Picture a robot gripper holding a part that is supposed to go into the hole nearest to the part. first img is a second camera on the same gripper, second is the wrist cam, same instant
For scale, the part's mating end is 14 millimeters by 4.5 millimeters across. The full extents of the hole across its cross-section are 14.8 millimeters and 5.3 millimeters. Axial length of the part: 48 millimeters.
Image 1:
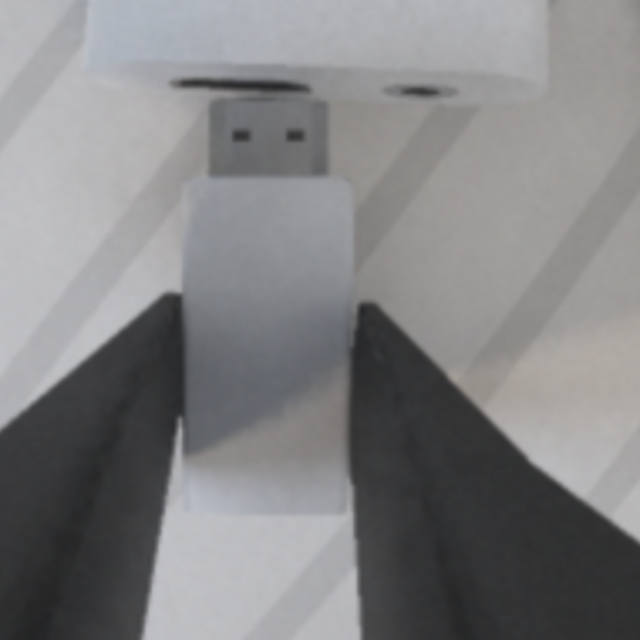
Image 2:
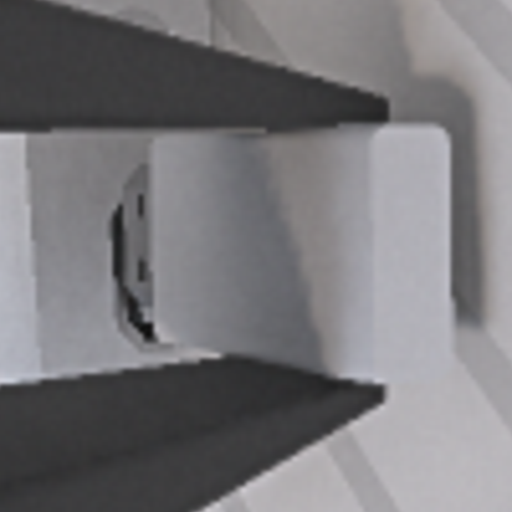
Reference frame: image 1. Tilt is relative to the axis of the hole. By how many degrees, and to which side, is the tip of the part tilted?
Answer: 2° to the left
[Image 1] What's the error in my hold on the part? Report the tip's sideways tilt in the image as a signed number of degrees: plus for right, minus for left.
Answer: -2°
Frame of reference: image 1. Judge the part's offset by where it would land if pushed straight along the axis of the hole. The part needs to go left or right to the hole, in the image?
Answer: Left
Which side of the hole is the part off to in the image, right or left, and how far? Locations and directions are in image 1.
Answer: Right, 3.6 mm
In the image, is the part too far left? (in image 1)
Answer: No
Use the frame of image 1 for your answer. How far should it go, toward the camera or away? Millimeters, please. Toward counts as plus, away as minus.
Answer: -1.4 mm
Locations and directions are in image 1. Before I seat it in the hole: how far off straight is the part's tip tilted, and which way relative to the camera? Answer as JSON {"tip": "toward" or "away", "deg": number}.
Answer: {"tip": "toward", "deg": 2}
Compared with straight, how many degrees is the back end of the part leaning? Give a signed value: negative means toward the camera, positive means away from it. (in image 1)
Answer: +2°
